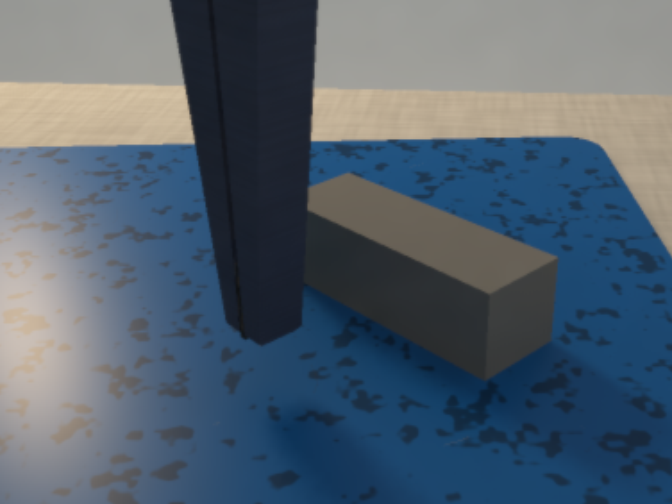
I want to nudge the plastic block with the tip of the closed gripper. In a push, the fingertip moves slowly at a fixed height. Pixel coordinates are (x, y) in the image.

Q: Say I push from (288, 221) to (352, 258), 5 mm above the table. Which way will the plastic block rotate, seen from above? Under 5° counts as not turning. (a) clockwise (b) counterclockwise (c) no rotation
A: c
